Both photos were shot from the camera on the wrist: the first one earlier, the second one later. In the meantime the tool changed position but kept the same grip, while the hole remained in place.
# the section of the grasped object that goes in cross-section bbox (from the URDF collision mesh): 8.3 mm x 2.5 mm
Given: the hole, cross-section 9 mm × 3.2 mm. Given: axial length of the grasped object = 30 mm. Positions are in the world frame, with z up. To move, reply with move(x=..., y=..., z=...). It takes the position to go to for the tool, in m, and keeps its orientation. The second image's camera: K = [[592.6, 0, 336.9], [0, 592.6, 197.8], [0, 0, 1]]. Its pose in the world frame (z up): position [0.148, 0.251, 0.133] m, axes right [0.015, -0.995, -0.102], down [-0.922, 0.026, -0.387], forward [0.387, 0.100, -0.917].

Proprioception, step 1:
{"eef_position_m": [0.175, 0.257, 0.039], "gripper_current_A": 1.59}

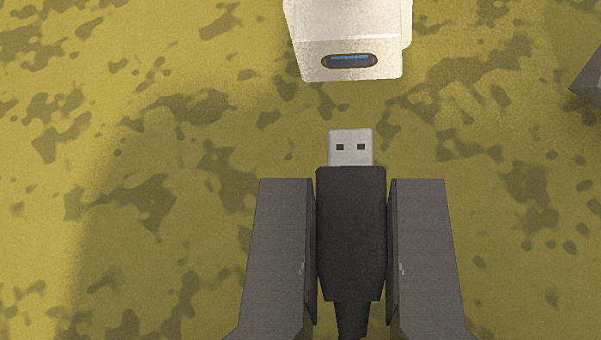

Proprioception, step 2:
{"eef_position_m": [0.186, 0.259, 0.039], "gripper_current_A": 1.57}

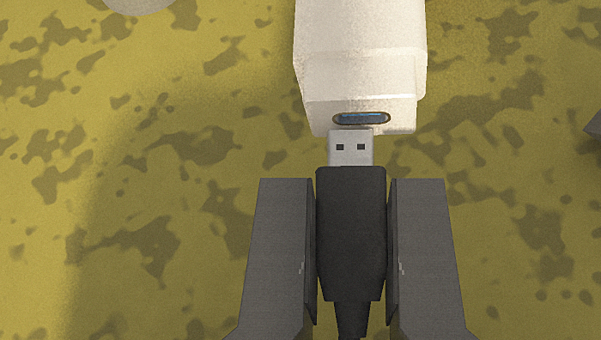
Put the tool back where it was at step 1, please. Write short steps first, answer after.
Now at [0.186, 0.259, 0.039]
Move by [-0.011, -0.002, 0.000]
x: 0.186 - 0.011 = 0.175
y: 0.259 - 0.002 = 0.257
z: 0.039 + 0.000 = 0.039
Answer: move(x=0.175, y=0.257, z=0.039)
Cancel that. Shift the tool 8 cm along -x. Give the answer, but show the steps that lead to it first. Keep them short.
Now at [0.186, 0.259, 0.039]
Move by [-0.080, 0.000, 0.000]
x: 0.186 - 0.080 = 0.106
y: 0.259 + 0.000 = 0.259
z: 0.039 + 0.000 = 0.039
Answer: move(x=0.106, y=0.259, z=0.039)
